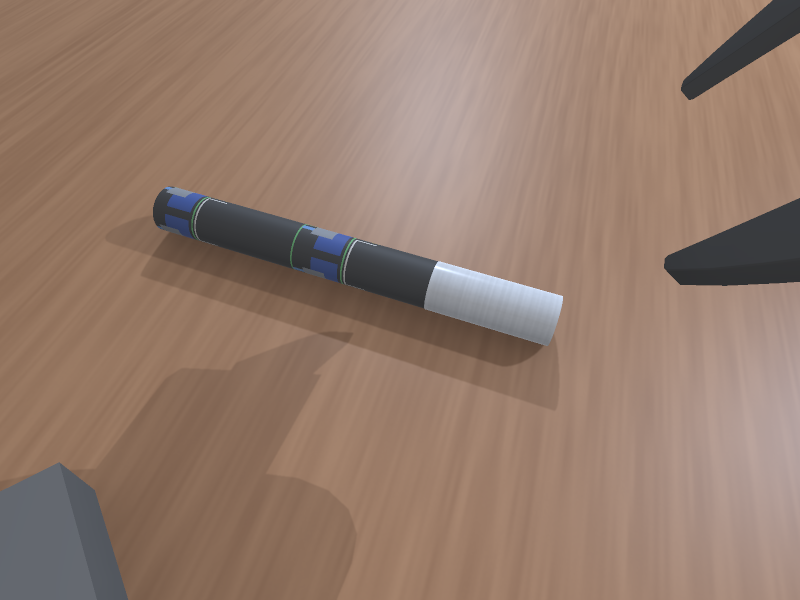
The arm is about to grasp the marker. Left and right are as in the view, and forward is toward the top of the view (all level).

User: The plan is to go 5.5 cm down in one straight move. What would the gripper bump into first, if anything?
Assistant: Nothing
